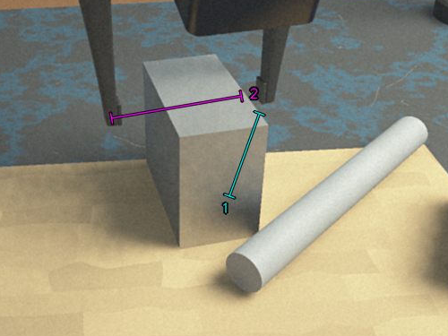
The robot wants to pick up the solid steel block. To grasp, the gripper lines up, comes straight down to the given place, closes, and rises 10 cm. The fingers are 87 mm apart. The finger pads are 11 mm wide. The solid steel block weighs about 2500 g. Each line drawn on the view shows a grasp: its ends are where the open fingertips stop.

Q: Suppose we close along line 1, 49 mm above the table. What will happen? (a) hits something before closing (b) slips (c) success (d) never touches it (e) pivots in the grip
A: b
